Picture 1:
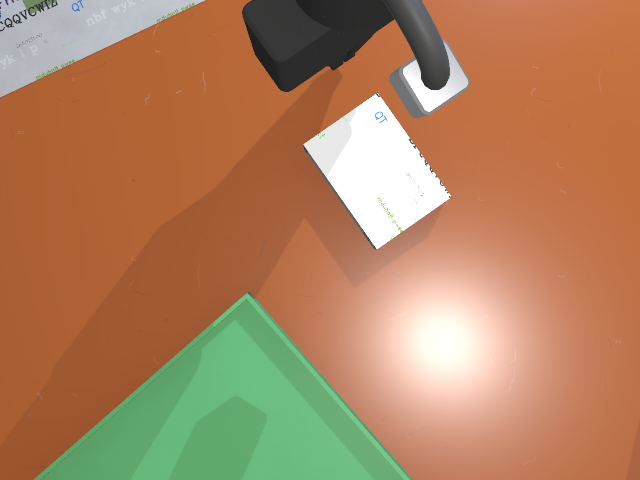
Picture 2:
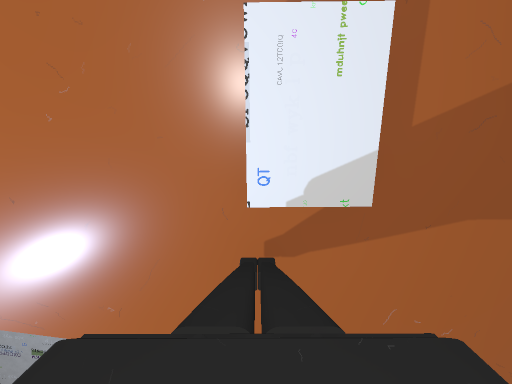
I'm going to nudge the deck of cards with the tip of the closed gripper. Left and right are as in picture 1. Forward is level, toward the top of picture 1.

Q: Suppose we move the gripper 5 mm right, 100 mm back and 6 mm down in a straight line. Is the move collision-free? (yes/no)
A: no
